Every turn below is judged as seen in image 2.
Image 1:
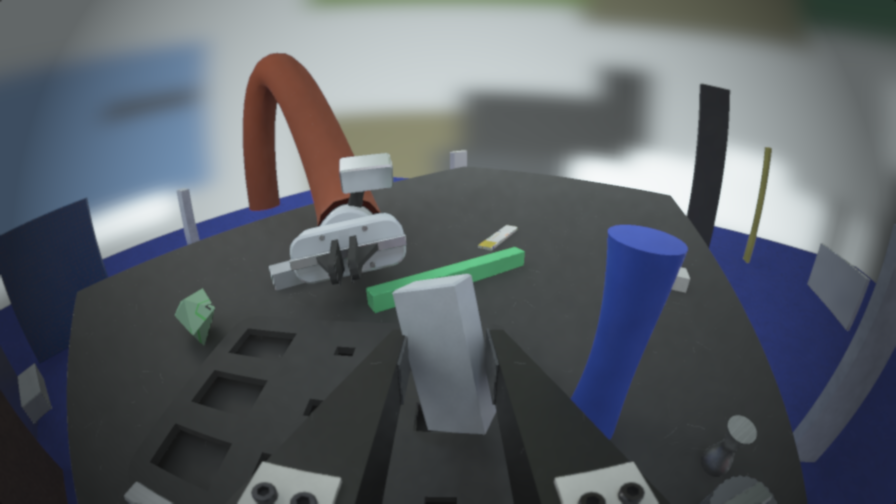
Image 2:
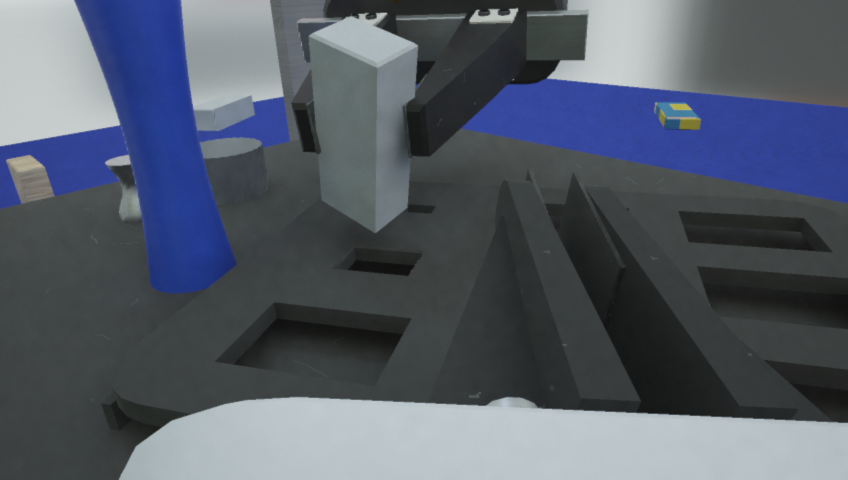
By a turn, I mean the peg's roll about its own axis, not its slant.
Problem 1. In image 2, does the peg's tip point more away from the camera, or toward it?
Away
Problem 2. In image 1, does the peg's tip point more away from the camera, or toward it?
Away
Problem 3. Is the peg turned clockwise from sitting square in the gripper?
Yes
